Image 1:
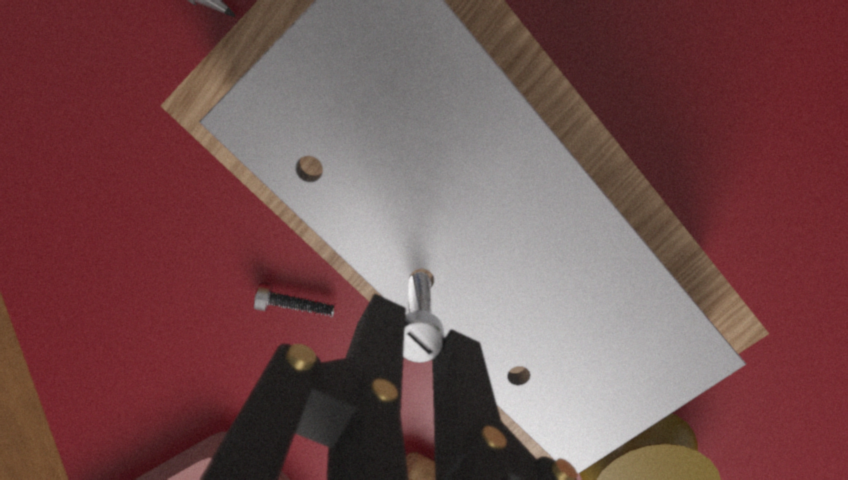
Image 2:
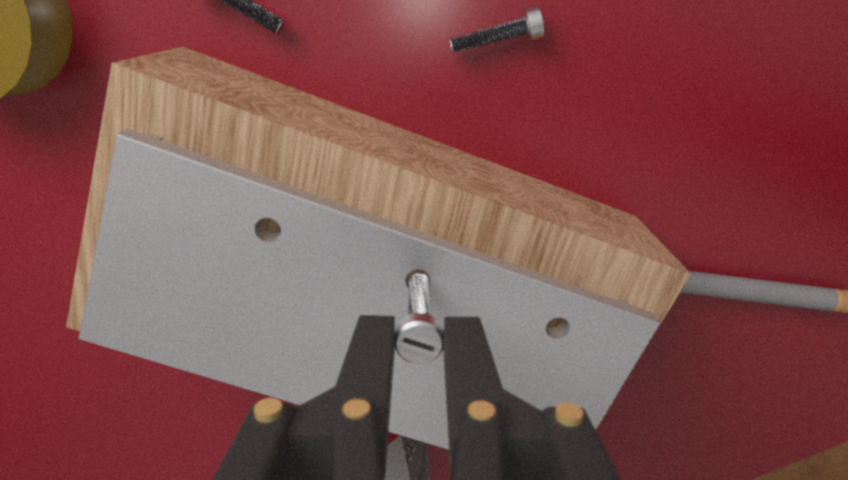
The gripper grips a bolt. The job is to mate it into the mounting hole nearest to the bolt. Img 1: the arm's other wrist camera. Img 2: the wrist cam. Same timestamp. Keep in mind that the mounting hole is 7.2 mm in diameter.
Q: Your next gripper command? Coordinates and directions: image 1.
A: It's lined up and straight, so slide it straight in.
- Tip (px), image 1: (420, 281)
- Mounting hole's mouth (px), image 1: (421, 280)
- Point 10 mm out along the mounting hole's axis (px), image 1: (421, 297)
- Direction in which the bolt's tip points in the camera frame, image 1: [0.00, -0.38, 0.92]
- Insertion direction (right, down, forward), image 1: [0.00, -0.38, 0.92]
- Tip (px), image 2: (419, 282)
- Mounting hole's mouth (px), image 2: (418, 280)
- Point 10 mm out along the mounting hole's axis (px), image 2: (417, 297)
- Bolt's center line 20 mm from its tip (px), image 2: (419, 319)
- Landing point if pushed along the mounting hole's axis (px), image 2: (419, 280)
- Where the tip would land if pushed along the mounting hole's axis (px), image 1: (420, 279)
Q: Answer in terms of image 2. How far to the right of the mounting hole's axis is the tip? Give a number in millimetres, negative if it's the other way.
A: 0.5
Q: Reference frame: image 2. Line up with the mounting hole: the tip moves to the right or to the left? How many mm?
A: 0.5 mm left
